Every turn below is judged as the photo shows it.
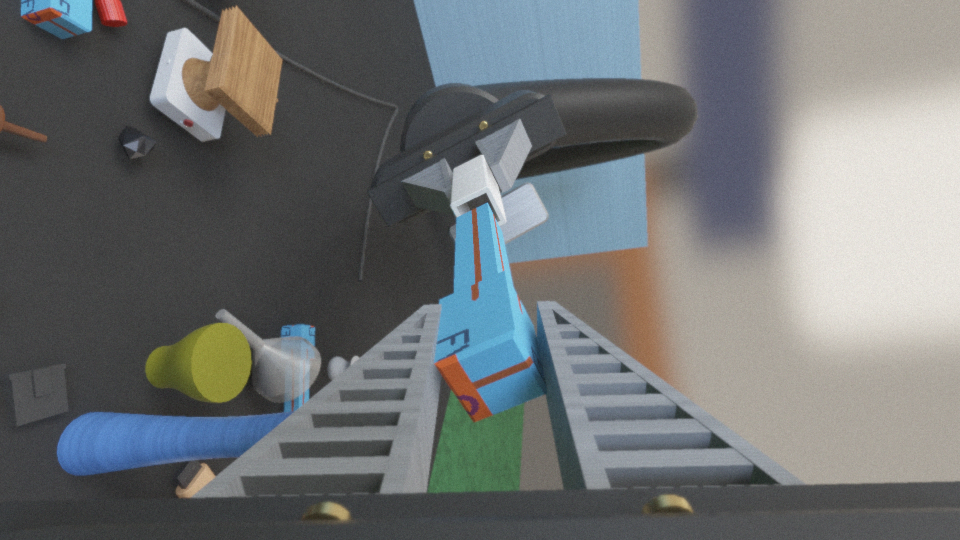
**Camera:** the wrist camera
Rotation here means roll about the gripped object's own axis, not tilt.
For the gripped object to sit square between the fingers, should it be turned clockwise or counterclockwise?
Clockwise
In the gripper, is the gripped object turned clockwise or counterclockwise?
Counterclockwise
